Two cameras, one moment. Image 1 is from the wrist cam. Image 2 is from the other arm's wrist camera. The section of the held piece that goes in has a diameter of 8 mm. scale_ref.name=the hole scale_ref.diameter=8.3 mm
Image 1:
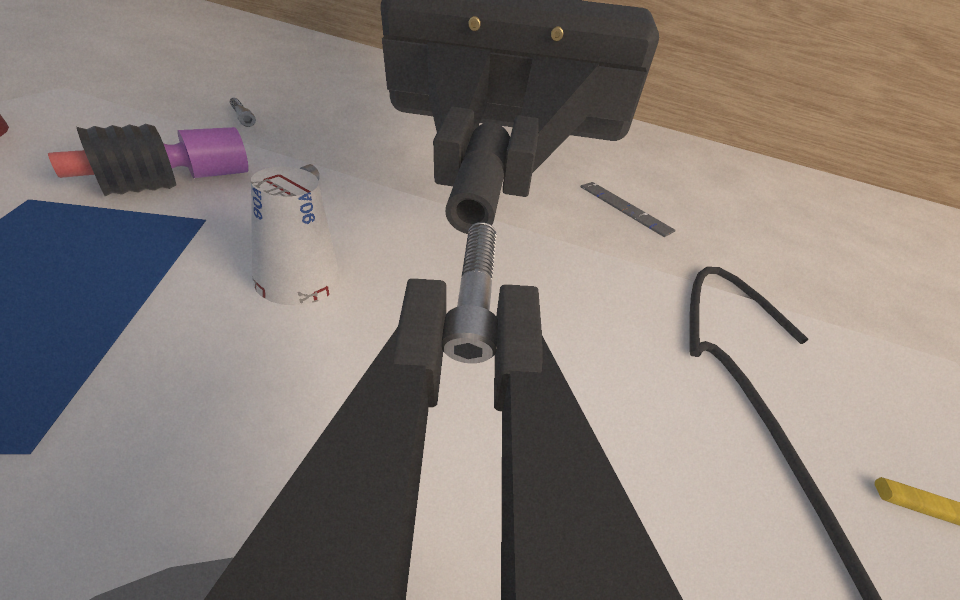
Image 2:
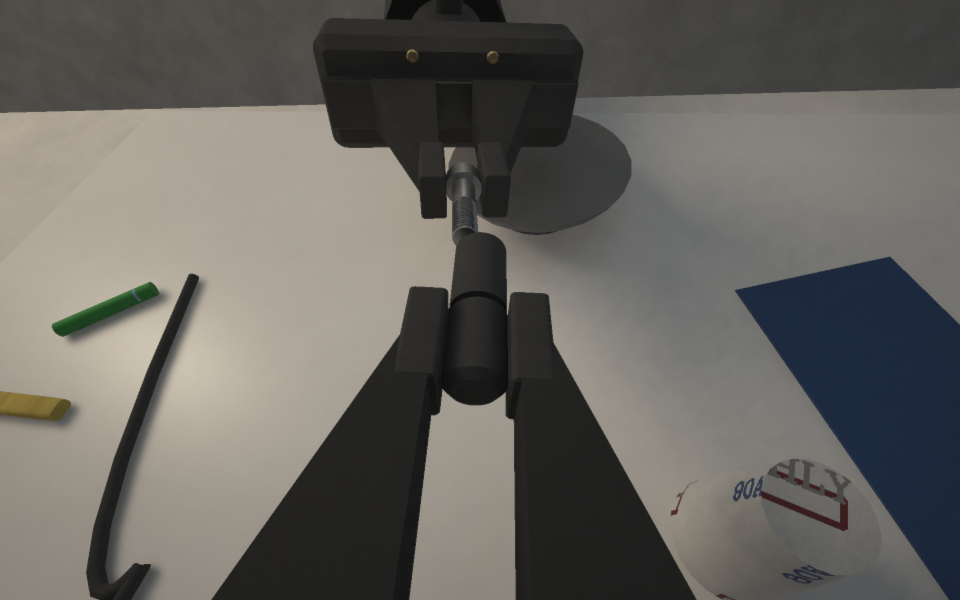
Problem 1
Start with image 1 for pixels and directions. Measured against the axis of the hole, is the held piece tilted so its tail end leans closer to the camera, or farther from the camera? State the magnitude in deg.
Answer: 4° farther
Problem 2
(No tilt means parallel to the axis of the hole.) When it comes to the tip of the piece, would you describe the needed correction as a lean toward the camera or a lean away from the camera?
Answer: Away
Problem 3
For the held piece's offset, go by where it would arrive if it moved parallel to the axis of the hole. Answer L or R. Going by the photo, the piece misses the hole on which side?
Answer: R
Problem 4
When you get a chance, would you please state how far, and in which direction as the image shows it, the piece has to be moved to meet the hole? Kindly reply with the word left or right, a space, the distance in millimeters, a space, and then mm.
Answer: left 4.7 mm
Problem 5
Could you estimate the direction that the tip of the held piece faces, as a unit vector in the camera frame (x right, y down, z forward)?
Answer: [0.08, -0.80, 0.60]
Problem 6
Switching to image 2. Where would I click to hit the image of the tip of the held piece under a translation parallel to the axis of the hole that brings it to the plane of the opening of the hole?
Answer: [464, 253]
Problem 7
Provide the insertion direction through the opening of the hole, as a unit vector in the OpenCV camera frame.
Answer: [-0.03, 0.74, -0.67]
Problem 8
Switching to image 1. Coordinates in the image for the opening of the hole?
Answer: [469, 214]
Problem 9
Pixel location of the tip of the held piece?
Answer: [482, 232]
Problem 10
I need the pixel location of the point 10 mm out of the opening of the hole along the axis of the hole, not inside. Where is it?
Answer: [463, 236]
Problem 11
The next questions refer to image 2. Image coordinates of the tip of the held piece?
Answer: [465, 238]
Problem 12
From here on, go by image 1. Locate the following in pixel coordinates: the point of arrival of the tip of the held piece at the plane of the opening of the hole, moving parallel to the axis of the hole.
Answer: [485, 218]
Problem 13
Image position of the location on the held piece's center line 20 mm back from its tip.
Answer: [475, 289]
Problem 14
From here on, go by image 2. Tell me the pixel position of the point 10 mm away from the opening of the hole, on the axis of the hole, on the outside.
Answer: [481, 230]
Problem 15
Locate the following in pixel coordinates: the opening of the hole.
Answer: [480, 252]
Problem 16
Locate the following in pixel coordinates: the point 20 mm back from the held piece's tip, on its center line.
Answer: [464, 203]
